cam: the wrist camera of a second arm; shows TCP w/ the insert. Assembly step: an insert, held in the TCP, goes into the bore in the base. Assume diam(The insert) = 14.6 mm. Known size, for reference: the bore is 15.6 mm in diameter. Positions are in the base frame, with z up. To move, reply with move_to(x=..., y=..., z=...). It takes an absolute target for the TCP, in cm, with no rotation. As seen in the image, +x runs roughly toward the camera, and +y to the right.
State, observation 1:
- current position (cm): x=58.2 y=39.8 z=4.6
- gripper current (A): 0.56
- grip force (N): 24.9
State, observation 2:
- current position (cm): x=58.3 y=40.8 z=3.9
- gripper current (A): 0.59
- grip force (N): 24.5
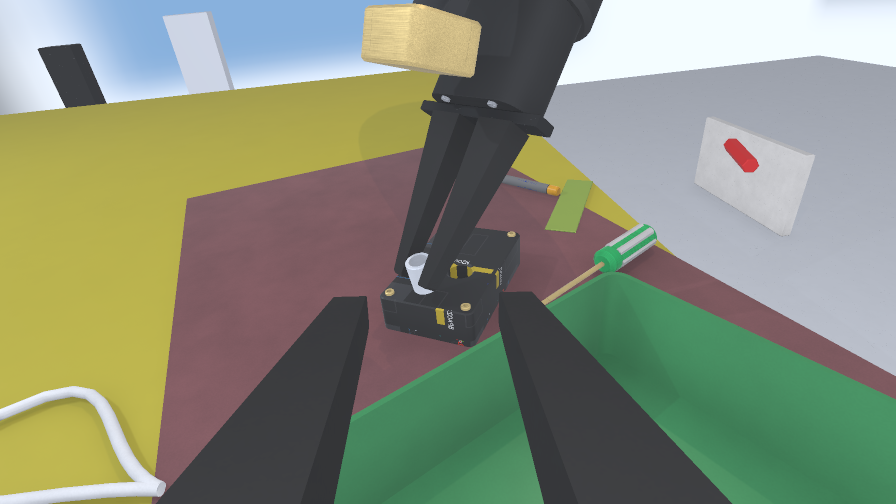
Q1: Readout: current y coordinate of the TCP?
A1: 40.8 cm

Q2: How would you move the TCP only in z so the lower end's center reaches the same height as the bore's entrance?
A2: move_to(x=58.3, y=40.8, z=3.0)

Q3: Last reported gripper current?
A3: 0.59 A

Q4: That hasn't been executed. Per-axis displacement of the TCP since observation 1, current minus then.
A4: x=0.1 y=1.0 z=-0.7
